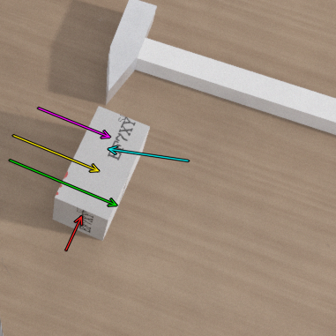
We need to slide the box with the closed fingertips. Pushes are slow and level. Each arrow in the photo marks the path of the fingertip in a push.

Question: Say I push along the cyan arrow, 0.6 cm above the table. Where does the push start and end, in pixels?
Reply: From (188, 160) to (109, 149)

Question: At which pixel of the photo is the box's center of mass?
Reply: (100, 173)

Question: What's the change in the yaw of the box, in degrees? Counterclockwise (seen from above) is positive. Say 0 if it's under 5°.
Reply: 38
